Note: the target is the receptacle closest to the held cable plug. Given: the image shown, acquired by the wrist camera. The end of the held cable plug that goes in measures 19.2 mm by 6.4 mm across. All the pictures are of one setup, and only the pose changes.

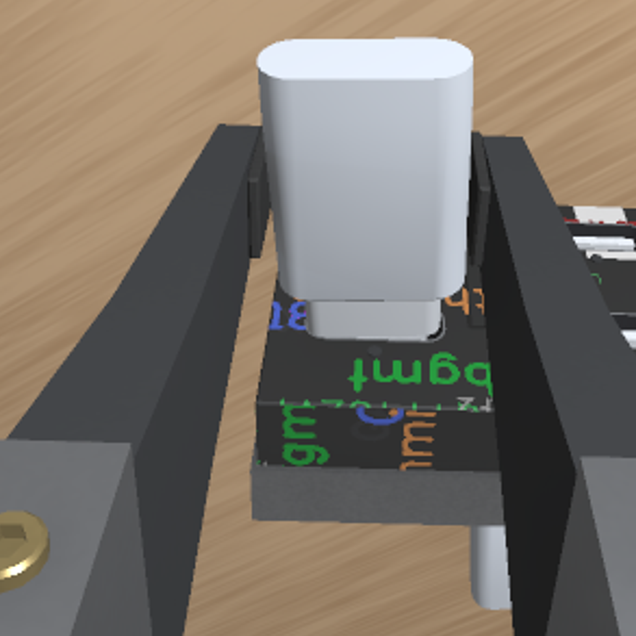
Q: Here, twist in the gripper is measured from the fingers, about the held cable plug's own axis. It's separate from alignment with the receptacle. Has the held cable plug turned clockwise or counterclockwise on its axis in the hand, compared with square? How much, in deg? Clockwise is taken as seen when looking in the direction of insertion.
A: 0°
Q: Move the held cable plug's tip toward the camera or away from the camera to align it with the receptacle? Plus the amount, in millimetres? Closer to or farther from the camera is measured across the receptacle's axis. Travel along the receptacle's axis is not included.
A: Away, 2 mm
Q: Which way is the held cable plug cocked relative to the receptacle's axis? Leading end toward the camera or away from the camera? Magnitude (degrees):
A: Away, 5°
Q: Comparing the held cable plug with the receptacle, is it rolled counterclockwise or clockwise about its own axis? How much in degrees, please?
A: 0°
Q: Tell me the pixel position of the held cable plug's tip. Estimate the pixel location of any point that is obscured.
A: (373, 320)
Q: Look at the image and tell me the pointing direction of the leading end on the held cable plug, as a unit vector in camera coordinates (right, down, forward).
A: [0.00, 0.82, 0.58]

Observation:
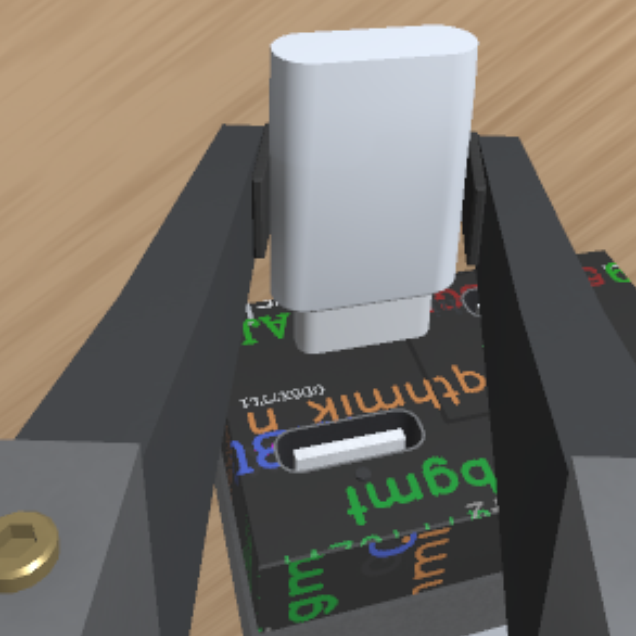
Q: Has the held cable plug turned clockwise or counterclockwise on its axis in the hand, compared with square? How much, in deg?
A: Counterclockwise, 17°
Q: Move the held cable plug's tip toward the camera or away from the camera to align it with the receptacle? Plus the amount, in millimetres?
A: Toward, 11 mm
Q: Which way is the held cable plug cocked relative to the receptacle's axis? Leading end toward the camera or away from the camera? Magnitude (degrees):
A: 0°
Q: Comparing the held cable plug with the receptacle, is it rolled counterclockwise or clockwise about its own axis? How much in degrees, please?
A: Clockwise, 1°
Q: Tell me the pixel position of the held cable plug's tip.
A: (361, 332)
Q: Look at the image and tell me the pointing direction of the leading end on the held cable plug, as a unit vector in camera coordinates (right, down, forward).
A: [-0.06, 0.88, 0.47]

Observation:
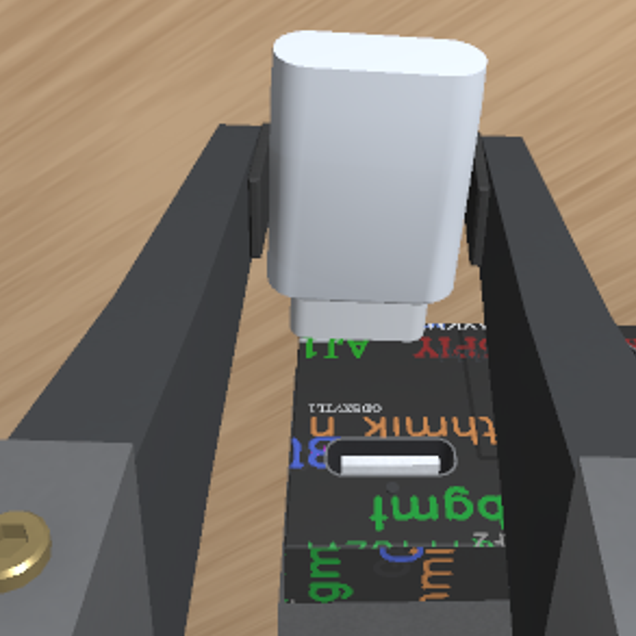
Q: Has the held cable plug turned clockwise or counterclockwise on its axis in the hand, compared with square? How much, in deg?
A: Counterclockwise, 2°
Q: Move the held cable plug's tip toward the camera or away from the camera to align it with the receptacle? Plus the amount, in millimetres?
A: 0 mm
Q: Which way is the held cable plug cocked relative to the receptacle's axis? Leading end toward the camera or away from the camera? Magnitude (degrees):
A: Away, 5°
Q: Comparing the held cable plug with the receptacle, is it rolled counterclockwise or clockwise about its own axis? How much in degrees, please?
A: 0°
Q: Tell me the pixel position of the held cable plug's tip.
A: (357, 324)
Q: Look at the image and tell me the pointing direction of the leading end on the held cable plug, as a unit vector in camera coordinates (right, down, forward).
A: [-0.09, 0.84, 0.54]
